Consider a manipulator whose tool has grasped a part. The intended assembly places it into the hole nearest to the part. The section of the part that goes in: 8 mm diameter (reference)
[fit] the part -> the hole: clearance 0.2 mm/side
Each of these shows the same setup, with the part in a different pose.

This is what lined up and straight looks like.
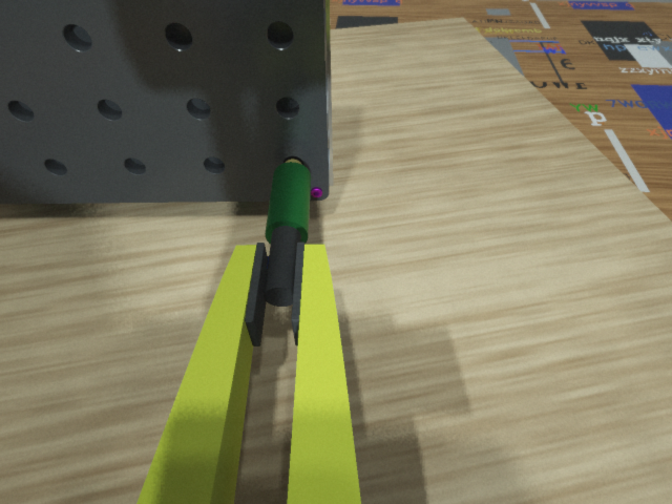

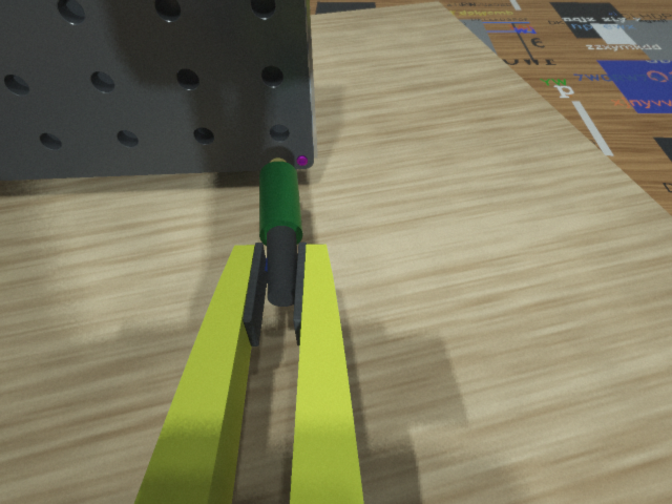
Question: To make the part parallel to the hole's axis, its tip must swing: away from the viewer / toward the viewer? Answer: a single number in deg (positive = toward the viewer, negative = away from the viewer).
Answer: 0
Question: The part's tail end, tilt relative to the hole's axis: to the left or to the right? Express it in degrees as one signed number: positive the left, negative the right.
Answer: -4
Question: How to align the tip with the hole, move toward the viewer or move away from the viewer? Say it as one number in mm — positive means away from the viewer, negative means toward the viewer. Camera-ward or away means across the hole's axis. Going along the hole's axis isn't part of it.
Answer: -2

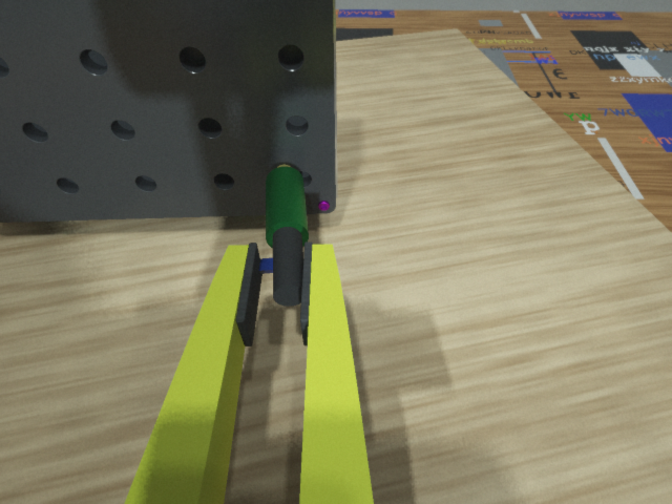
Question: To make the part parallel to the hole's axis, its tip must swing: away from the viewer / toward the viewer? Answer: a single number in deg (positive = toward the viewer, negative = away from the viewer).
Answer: 3
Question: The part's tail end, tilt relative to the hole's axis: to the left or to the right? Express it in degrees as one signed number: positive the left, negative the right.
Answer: -4
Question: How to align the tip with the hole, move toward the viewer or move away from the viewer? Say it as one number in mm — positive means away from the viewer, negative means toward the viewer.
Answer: 4
